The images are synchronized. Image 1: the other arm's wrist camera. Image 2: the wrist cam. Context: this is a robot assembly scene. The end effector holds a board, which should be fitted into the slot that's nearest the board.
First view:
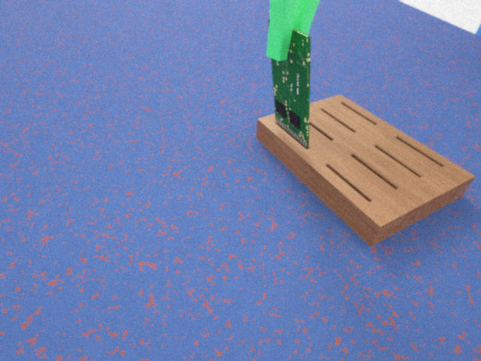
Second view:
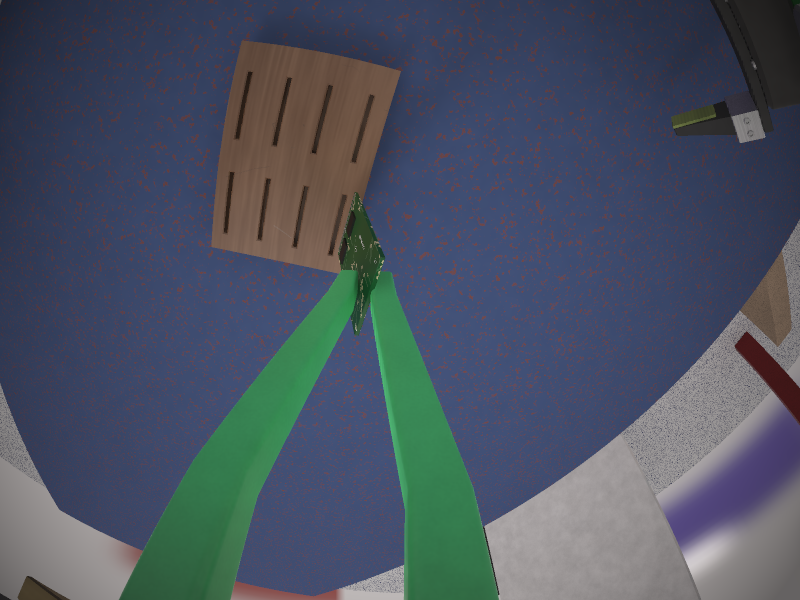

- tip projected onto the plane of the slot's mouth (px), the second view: [347, 219]
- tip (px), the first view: [291, 133]
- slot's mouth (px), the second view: [337, 226]
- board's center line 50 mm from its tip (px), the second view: [362, 276]
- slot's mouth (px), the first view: [291, 134]
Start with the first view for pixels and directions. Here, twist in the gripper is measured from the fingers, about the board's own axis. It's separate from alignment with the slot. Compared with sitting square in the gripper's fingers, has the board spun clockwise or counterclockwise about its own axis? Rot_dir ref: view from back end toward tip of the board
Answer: clockwise
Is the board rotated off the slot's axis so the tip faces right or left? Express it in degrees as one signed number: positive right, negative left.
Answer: 8.2
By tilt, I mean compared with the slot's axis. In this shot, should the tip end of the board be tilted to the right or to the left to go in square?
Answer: It should be tilted to the left.
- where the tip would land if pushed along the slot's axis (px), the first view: [290, 140]
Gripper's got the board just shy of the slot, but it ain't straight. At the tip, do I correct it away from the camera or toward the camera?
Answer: Toward
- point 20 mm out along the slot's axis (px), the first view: [295, 106]
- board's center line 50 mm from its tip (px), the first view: [288, 56]
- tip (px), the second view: [347, 223]
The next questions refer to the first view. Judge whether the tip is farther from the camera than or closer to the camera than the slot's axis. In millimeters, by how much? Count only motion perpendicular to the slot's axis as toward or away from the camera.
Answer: closer, 6 mm
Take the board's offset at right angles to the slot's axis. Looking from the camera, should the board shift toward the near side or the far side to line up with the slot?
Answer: Far side
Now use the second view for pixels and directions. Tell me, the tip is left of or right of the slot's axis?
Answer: right
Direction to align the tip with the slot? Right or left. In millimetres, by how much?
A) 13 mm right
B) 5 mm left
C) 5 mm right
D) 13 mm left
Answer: B
